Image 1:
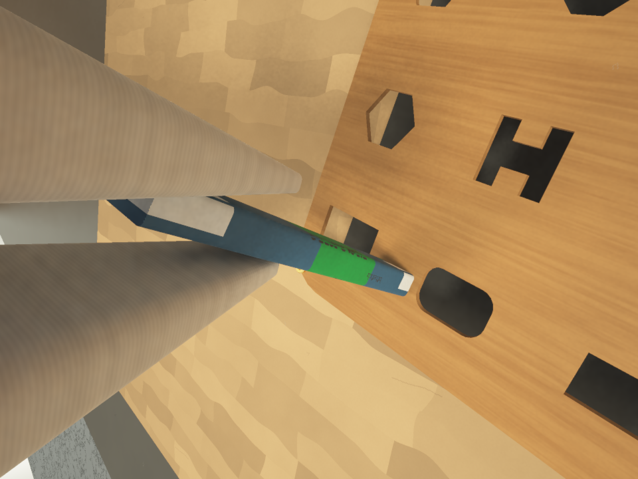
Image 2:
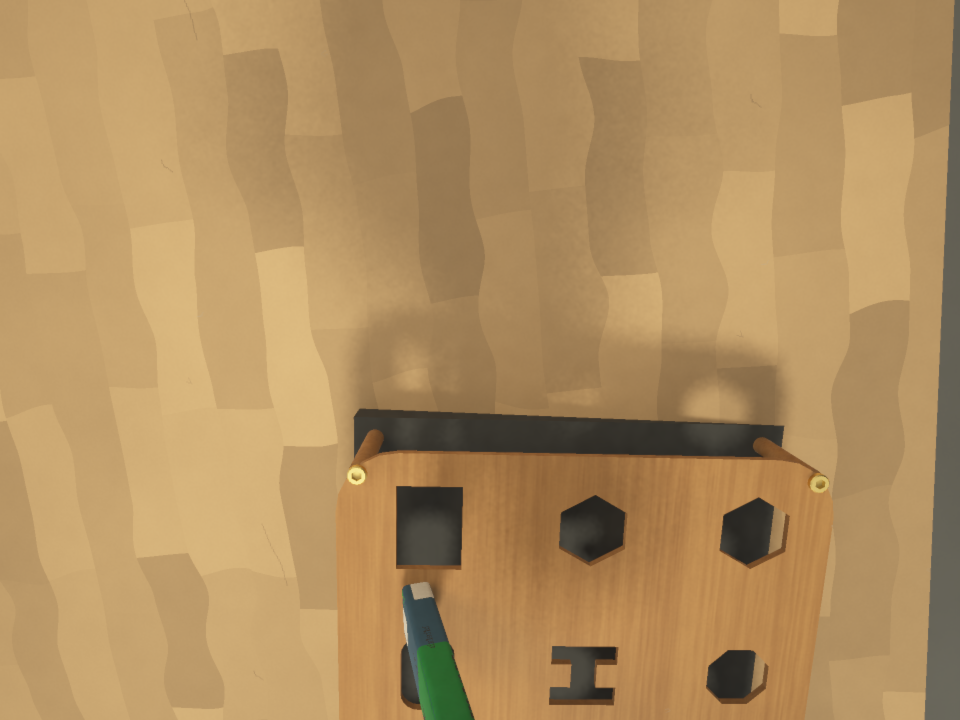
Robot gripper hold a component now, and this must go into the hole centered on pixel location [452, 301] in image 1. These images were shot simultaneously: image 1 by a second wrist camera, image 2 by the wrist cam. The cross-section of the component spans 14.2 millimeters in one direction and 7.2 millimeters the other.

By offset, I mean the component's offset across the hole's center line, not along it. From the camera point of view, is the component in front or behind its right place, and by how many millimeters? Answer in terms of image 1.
Behind, 16.9 mm

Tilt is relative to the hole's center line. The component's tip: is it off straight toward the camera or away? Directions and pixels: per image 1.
Away, by 8.1°.

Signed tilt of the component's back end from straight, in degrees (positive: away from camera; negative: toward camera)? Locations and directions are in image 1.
-8.1°

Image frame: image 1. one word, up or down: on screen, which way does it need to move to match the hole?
down

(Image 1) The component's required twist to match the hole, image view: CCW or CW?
CW

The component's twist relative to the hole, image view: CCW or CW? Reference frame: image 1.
CCW

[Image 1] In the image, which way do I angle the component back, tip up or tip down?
Tip up

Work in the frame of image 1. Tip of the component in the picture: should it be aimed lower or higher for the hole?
higher

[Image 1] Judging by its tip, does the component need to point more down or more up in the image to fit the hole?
up
